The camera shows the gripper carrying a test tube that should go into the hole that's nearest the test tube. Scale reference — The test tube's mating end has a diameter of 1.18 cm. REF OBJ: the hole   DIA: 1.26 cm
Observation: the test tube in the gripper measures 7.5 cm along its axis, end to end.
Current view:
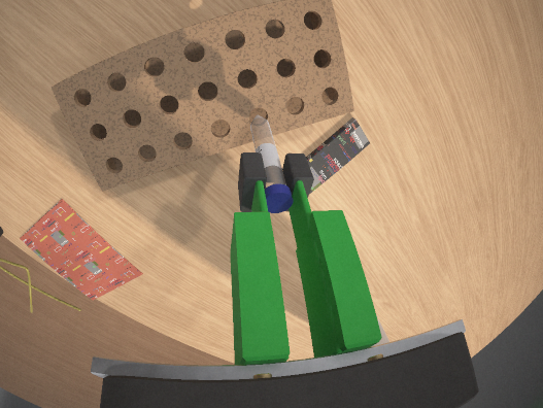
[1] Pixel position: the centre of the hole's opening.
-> (258, 116)
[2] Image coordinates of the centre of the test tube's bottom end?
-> (257, 116)
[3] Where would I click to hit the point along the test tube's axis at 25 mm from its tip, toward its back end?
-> (263, 139)
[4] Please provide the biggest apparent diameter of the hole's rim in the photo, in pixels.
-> 19
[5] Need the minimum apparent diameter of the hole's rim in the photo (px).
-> 18
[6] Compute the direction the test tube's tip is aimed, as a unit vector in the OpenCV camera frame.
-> [0.00, -0.69, 0.72]
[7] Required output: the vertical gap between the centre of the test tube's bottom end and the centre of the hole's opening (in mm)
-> 2
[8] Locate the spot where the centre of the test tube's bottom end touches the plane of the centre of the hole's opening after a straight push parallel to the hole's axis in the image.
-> (257, 116)
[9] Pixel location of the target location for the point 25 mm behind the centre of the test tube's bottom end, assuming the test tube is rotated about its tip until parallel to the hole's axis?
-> (266, 128)
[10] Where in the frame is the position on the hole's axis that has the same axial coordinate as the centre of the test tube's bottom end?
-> (259, 117)
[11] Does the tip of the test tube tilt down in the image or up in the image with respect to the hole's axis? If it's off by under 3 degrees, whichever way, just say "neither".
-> Up
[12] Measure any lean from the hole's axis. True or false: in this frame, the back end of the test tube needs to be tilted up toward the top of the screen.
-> True
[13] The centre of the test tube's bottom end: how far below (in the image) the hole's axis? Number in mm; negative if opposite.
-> 0
